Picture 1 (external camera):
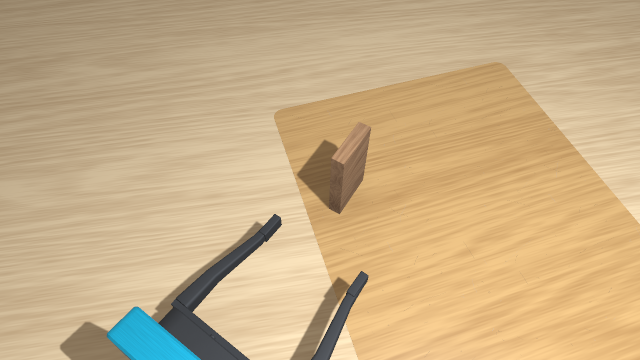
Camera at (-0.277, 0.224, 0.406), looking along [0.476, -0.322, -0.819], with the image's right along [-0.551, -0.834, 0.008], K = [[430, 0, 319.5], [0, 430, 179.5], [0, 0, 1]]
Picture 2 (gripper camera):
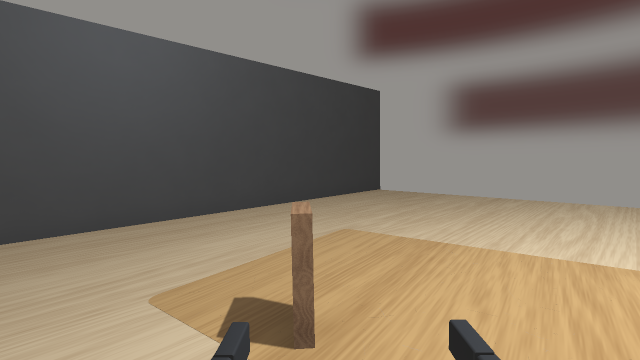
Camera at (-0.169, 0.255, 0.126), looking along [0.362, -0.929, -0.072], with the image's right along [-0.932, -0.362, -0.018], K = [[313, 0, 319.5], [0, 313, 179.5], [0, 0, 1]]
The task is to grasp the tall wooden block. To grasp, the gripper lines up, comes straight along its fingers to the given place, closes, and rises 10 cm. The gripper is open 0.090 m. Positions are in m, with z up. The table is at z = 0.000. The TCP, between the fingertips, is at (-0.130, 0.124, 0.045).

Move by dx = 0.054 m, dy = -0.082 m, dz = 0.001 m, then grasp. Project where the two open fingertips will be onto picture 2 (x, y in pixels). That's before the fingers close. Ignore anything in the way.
(250, 263) and (368, 262)

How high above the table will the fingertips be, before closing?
0.046 m

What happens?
It's held firmly, and lifts cleanly.

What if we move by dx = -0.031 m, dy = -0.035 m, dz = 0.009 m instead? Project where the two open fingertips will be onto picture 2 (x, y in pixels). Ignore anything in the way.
(338, 296) and (512, 294)

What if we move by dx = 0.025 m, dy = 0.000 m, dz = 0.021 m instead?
(204, 284) and (392, 282)

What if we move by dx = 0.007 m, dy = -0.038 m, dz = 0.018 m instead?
(275, 267) and (433, 265)
